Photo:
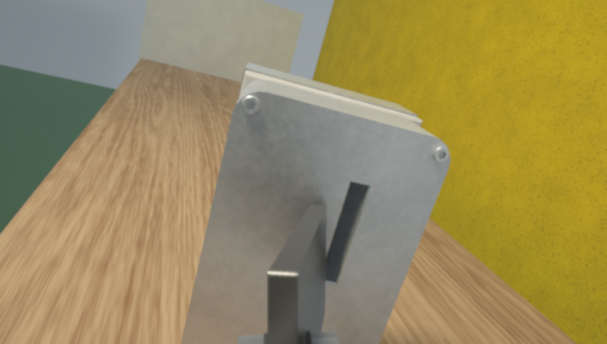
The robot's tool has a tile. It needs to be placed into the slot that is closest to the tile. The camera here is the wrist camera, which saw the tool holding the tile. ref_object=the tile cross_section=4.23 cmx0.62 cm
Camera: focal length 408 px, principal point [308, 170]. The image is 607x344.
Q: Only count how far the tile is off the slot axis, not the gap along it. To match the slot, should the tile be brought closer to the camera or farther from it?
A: Closer
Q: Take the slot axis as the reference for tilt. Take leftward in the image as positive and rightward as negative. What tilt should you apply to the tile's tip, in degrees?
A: 8.3°
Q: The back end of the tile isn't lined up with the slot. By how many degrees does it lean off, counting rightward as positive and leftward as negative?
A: -8.3°
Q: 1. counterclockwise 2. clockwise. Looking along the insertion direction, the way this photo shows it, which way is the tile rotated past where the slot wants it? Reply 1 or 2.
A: 1
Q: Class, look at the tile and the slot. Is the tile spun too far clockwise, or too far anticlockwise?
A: anticlockwise
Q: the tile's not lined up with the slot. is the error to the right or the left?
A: to the left
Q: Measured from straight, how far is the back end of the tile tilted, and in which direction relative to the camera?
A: 15.4°, toward the camera
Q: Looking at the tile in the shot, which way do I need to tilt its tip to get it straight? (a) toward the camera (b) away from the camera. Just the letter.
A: a
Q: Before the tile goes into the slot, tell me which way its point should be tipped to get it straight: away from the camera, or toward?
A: Toward
